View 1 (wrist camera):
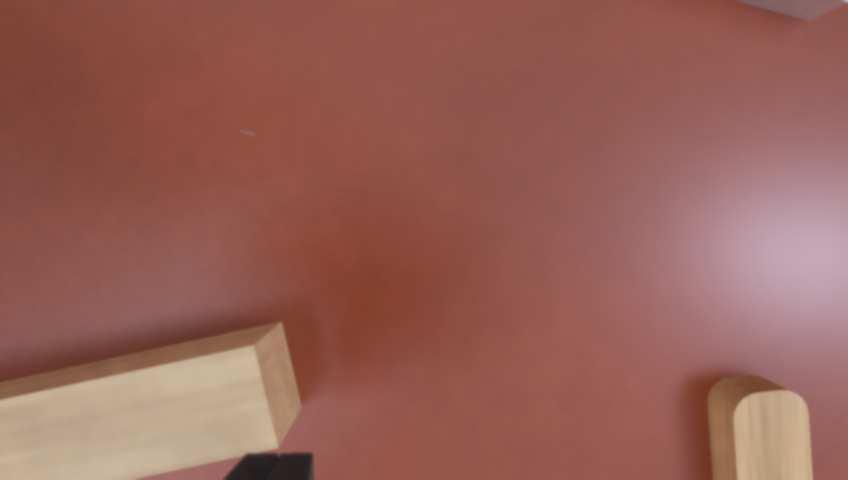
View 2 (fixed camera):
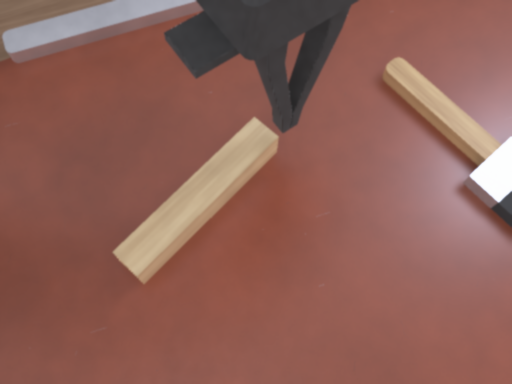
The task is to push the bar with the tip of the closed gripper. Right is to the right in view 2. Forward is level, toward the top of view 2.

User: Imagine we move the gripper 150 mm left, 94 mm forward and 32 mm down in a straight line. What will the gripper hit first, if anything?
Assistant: The wrench
